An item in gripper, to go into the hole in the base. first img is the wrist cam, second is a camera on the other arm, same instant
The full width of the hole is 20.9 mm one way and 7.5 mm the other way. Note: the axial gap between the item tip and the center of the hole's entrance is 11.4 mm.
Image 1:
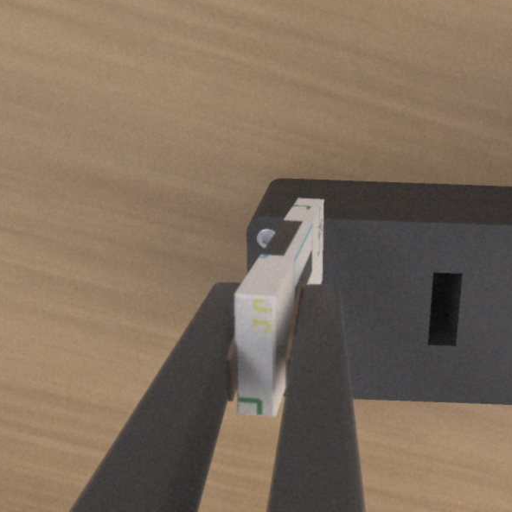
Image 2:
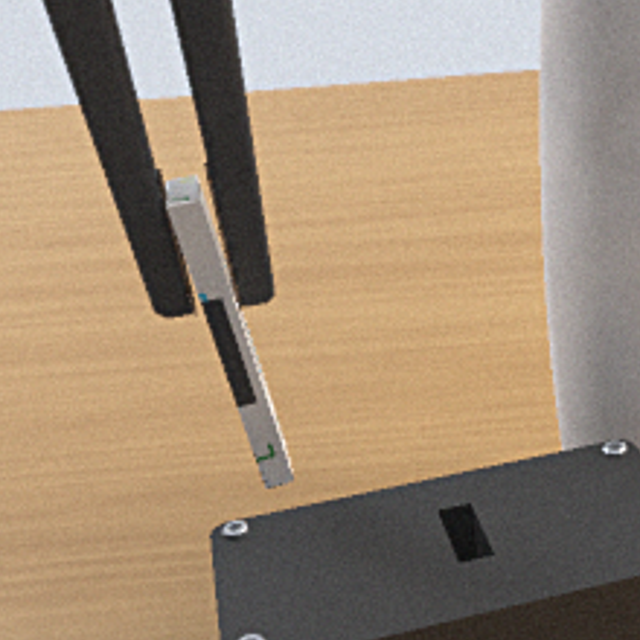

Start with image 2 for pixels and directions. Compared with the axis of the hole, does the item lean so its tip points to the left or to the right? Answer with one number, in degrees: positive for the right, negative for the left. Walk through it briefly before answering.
Tip at (276, 466)
50 mm back along its center line: (195, 229)
If it were straight, that would be at (214, 230)
The difference has a component of 18.9 px to the left
At about 5.62 px/mm, that's 18.9 / 5.62 = 3.4 mm
Its tail end leans asin(3.4 / 50) = 4° that way, so its tip points to the right
=> 4
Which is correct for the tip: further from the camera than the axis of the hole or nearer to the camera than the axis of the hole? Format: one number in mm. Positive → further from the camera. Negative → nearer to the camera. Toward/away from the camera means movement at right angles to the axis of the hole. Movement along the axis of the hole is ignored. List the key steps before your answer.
Image 2: tip at (276, 466), hole at (465, 532)
Image 1: tip at (310, 238), hole at (444, 309)
Let g be the gap along the axis, d the offset away from image 2's camera, and s the offset to the right in image 2
s ≈ -35.5 mm
In image 2 it looks 19.2 mm out along the axis: 0.83 g + 0.55 d + 0.05 s = 19.2
In image 1 it looks -23.0 mm out along the axis: 0.47 g - 0.82 d + 0.31 s = -23.0
Solving: g = 11.3 mm, d = 21.1 mm
=> 21.1
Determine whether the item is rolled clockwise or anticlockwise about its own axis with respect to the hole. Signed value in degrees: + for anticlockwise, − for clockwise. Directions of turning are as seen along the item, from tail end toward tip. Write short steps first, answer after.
Across its tip, its midline runs from (262, 469) to (290, 462)
Matched to the hole, that would run from (262, 469) to (290, 462)
So it's rolled about 0°
=> 0
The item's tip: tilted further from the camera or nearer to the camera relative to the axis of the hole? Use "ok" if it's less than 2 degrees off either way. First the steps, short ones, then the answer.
If it were straight, the item would be seen about 61° from end-on
It's seen about 65° from end-on
Its tail end leans 65 - 61 = 4° further from the camera, so its tip points nearer to the camera
=> nearer
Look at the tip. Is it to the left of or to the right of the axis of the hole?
left
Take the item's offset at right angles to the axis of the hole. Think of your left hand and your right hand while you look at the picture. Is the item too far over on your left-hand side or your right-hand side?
It's too far over on the left-hand side.
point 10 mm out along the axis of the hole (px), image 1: (449, 328)
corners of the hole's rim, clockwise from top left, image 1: (433, 272), (462, 273), (456, 346), (427, 345)
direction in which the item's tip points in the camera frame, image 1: [0.08, -0.24, 0.97]
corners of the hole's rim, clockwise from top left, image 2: (437, 510), (470, 503), (494, 555), (458, 563)
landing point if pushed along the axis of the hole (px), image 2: (288, 511)
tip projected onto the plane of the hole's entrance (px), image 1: (314, 222)
